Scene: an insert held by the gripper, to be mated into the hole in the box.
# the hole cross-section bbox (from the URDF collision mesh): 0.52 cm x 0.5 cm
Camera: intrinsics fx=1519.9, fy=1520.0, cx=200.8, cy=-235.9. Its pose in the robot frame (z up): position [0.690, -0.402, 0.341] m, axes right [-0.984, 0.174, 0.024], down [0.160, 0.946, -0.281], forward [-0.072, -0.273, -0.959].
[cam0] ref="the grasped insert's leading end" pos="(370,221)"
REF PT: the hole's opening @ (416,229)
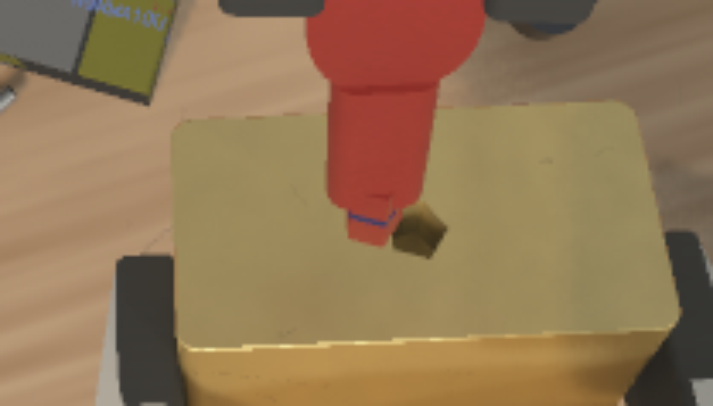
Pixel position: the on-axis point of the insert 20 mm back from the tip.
(380,118)

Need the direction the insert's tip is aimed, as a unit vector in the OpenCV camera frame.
[0.05, 0.61, 0.79]

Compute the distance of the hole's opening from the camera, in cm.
13.8 cm

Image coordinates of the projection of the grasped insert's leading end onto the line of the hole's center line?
(424,197)

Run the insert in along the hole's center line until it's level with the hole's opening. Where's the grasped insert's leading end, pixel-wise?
(365,253)

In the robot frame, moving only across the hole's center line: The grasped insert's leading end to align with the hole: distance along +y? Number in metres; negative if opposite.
-0.0011

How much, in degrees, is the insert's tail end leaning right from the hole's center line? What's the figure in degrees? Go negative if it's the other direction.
-2

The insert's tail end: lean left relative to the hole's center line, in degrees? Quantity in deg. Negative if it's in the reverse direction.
2

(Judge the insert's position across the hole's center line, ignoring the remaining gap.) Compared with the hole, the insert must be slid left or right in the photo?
Right

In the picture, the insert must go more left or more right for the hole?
More right

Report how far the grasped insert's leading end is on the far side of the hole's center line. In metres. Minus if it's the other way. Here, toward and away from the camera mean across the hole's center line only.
-0.0031

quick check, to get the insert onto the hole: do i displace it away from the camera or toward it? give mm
away from the camera, 3.1 mm

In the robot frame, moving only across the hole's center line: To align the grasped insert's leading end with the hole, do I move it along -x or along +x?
-x

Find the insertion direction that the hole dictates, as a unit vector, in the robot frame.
[0.02, 0.36, -0.93]

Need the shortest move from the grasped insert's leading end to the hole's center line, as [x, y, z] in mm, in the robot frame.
[-4.8, -1.1, -0.5]

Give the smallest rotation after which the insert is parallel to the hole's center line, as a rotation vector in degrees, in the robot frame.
[0, -2, -1]
